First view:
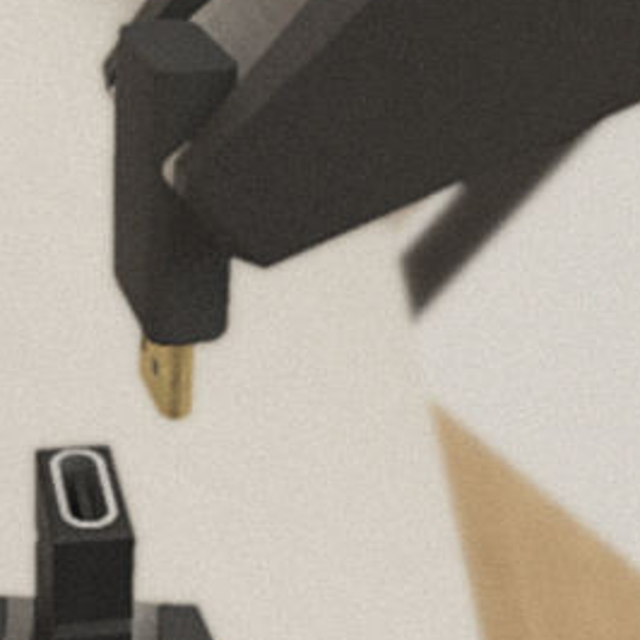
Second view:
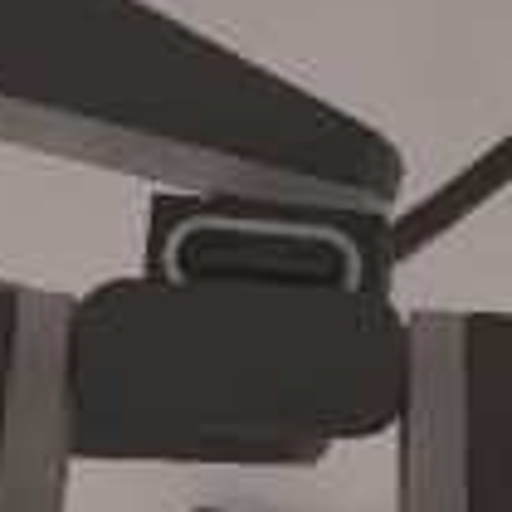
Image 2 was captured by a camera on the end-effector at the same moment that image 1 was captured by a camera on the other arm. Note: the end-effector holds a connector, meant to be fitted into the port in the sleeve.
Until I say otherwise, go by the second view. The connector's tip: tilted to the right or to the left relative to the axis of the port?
Left

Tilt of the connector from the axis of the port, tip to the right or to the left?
Left

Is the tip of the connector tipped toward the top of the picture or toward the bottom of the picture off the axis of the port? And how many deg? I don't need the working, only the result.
0°

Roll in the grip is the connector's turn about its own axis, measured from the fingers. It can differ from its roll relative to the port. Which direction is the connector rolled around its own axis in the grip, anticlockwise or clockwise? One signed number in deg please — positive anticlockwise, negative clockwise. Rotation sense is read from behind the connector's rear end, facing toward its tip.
0

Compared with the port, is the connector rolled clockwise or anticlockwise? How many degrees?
Anticlockwise, 3°

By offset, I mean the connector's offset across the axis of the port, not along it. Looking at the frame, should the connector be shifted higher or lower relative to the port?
Higher

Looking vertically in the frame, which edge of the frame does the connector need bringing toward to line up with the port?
The top edge
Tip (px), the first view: (164, 394)
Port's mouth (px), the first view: (83, 487)
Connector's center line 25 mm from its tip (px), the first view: (175, 48)
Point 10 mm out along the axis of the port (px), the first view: (85, 373)
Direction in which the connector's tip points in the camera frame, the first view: [0.00, 0.87, 0.49]
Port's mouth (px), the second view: (262, 262)
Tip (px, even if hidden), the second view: (237, 373)
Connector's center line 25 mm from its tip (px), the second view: (238, 354)
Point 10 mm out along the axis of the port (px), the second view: (248, 247)
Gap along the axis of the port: 7.8 mm
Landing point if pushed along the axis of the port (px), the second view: (249, 379)
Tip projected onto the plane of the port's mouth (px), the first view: (159, 482)

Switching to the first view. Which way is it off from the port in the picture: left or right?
Right

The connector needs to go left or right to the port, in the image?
Left

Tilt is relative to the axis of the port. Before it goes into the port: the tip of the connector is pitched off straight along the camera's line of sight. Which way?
Toward the lens

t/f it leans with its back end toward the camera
false
